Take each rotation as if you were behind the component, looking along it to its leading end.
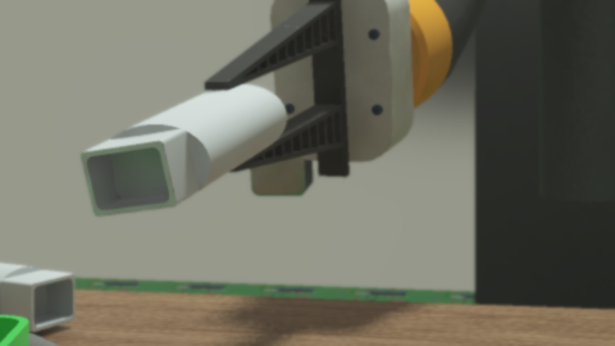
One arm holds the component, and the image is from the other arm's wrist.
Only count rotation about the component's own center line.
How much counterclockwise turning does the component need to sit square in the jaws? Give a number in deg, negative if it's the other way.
+9
